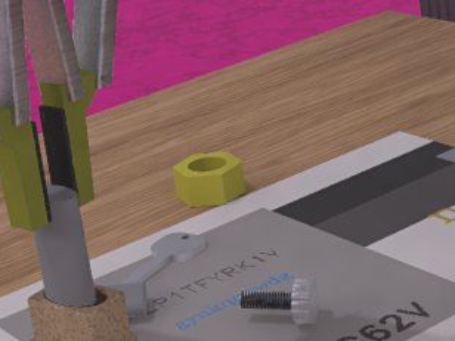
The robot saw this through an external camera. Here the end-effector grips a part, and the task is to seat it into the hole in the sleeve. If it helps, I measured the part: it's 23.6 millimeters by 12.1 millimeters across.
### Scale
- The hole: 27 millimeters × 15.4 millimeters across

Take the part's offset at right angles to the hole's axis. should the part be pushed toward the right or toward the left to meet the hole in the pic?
toward the right

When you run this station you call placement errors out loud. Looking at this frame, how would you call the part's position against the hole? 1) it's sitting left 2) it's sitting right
1
